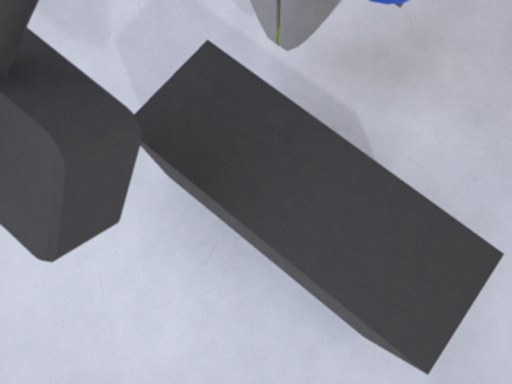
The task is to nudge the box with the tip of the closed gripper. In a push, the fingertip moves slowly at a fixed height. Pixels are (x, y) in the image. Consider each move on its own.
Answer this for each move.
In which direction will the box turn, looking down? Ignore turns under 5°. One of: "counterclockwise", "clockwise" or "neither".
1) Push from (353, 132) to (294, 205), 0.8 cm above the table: neither
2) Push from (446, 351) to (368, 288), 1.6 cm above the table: neither
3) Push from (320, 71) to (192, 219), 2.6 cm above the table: counterclockwise
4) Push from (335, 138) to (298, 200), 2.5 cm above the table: neither
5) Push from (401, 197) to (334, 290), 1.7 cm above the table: clockwise
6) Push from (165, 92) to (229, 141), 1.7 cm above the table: neither
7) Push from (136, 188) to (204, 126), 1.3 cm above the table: clockwise
